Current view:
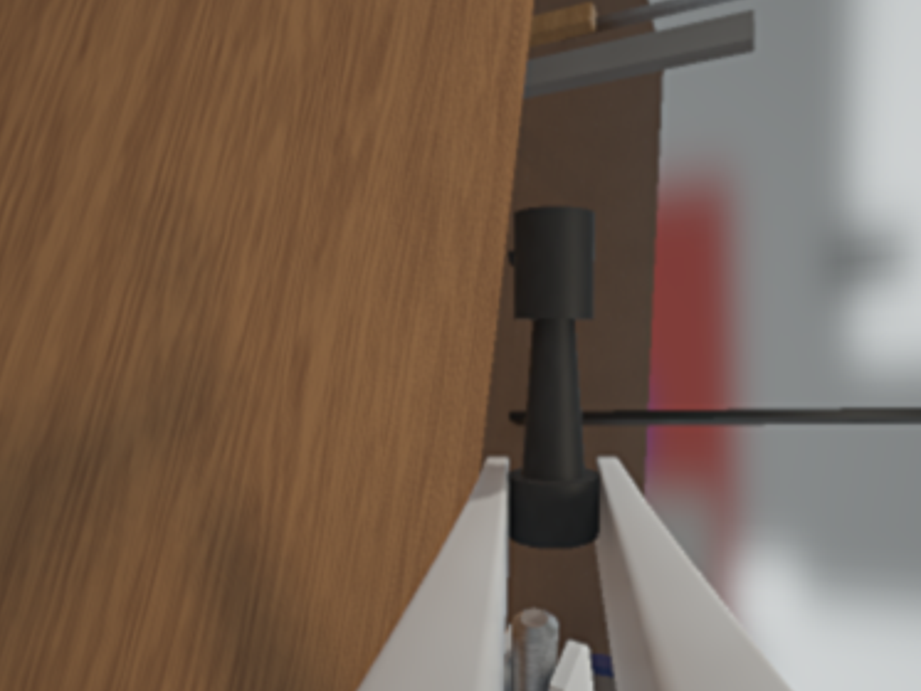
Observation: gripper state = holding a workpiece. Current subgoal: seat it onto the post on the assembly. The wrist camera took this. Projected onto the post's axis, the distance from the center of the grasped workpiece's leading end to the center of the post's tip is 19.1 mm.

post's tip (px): (534,618)
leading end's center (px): (553,535)
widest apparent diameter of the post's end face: 27 px
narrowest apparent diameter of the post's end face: 19 px
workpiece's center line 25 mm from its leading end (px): (553,397)
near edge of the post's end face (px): (534,627)
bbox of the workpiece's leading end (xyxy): [507, 522, 599, 550]
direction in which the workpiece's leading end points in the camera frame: [0.00, 0.99, 0.11]
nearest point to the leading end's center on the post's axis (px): (535,536)
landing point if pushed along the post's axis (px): (550,616)

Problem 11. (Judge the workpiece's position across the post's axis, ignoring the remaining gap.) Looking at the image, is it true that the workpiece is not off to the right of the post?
No

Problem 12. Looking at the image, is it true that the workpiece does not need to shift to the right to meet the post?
Yes

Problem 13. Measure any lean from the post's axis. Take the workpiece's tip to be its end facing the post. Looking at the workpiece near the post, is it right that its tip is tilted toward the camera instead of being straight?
Yes

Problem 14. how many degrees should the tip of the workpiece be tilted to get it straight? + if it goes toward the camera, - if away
-19°
